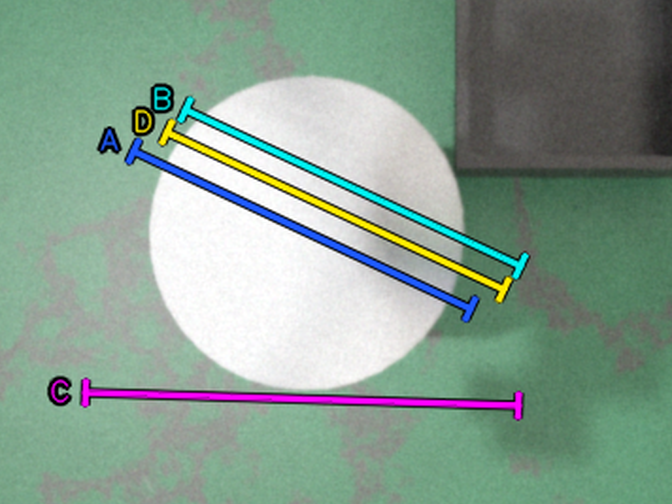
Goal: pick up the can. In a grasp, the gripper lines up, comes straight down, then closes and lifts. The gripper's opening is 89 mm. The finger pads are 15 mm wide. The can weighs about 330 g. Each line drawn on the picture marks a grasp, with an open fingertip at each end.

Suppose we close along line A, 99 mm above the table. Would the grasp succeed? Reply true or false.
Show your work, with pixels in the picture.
Open fingertips: (133, 151) and (470, 308)
Way in: clear.
The fingers overlap it by 23 mm from their tips.
Width at the pads: 65 mm
Once gripped, the pads press on it head-on.
Weight: about 330 g
Center of mass: (340, 238), 1 mm horizontally from the middle of where it's gripped
The pads can hold that.
Answer: true
